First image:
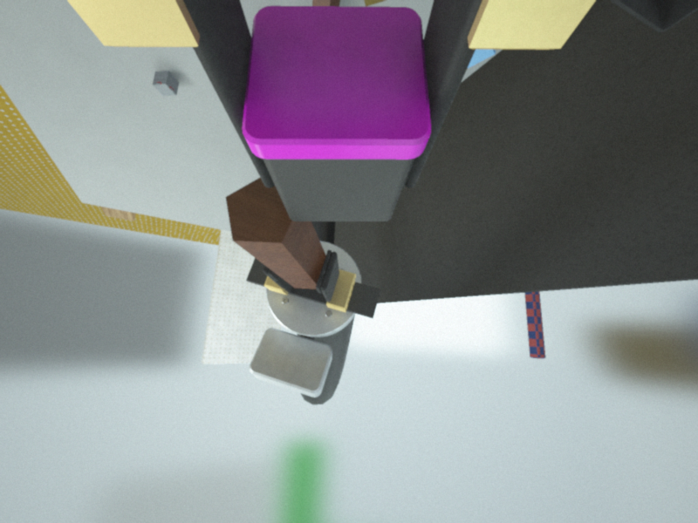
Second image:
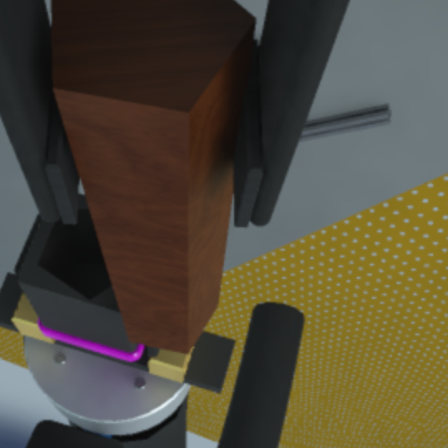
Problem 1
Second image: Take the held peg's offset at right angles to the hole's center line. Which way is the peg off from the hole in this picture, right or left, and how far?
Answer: Right, 19.1 mm

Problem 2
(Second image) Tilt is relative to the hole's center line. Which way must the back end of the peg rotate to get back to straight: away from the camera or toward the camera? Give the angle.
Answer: Toward the camera, 2°

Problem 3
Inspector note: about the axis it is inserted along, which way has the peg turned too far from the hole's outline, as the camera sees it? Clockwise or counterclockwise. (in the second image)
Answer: counterclockwise

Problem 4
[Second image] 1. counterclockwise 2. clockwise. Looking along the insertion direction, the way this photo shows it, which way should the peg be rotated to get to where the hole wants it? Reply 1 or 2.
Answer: 2

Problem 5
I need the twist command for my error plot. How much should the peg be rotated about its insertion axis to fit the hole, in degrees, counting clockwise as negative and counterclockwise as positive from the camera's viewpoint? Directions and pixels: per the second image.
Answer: -22°

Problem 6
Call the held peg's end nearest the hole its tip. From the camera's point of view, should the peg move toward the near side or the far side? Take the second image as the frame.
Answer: Toward the far side.

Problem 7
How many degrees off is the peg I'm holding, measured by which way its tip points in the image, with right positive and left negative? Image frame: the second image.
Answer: 3°

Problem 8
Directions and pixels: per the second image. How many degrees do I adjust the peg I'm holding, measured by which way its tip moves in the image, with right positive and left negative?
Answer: -3°
